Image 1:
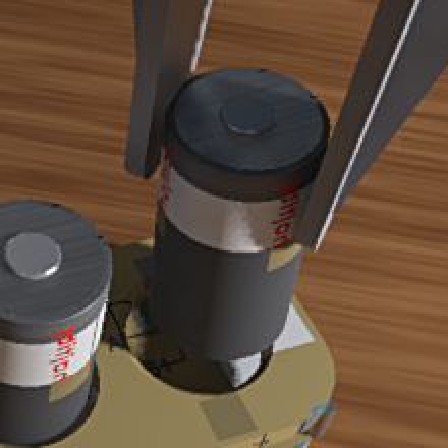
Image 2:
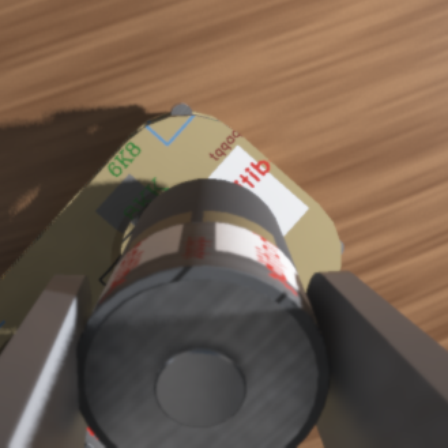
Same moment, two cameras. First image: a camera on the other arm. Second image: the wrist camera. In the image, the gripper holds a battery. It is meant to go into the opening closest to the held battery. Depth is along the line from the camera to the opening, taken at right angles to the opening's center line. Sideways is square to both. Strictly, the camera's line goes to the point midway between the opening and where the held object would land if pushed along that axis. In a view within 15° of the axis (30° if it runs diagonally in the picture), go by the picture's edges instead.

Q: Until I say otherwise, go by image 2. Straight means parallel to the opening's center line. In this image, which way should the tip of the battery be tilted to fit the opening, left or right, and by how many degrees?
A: Left, 5 degrees
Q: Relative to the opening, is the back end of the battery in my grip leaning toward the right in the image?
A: No
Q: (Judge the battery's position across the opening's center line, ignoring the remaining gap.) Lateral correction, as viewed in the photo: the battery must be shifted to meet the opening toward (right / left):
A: Left
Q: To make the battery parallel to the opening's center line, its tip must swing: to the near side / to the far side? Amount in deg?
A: 0°
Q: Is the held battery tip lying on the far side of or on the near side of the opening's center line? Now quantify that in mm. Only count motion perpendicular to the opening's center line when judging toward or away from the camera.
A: near side, 3.4 mm
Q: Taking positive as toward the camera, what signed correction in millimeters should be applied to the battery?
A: -3.4 mm
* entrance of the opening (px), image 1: [196, 329]
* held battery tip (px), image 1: [217, 305]
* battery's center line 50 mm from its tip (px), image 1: [241, 156]
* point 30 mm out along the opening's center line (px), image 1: [219, 250]
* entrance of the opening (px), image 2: [194, 261]
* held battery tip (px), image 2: [207, 251]
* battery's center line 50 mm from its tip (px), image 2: [202, 350]
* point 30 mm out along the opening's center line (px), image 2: [202, 306]
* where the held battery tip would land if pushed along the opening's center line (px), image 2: [205, 243]
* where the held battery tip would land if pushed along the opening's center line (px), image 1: [212, 321]
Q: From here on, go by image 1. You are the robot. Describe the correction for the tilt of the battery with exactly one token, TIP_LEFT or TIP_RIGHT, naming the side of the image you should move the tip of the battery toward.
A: TIP_LEFT
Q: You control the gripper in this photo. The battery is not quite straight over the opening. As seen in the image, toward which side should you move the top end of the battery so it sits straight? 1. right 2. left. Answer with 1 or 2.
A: 1
